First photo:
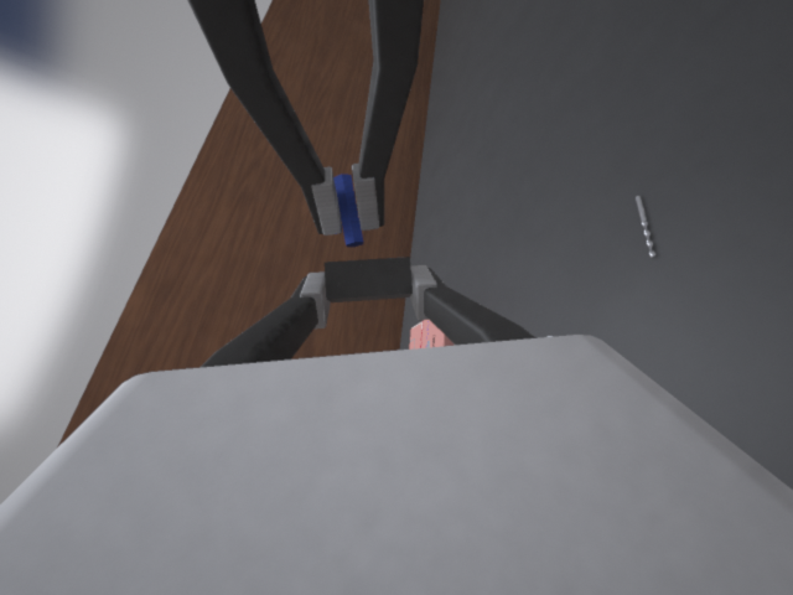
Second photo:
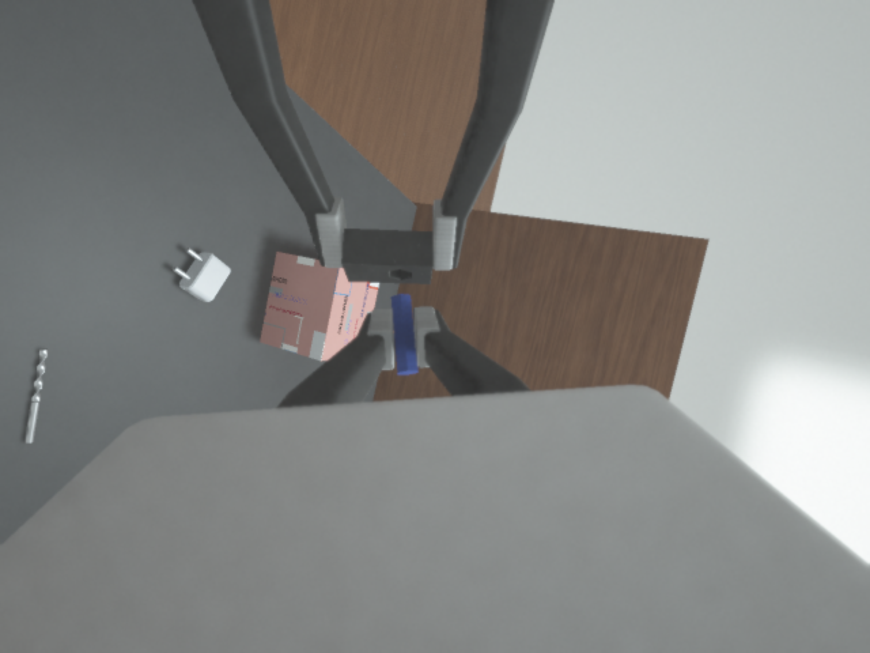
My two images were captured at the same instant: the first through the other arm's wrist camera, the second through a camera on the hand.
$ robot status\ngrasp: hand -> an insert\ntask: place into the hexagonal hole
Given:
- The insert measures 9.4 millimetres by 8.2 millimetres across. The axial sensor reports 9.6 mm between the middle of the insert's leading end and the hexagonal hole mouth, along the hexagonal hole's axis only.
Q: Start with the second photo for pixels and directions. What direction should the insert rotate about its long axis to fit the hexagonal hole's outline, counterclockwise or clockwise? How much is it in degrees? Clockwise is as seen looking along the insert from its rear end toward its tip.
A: Hard to tell from this view: somewhere between 7° clockwise and 22° counterclockwise. I'd look again from closer, or from another side.

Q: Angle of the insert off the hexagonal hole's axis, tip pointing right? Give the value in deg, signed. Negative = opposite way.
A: -7
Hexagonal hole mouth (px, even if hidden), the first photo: (357, 264)
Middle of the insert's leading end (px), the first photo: (355, 244)
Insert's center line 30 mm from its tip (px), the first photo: (343, 182)
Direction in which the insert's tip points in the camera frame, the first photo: [0.19, 0.98, -0.08]
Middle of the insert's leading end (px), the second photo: (400, 297)
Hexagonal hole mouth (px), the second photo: (400, 274)
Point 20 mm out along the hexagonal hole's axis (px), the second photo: (398, 319)
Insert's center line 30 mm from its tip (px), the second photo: (407, 367)
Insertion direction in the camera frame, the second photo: [0.00, -0.96, 0.28]
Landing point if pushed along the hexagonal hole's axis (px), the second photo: (401, 276)
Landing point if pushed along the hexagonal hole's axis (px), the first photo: (356, 265)
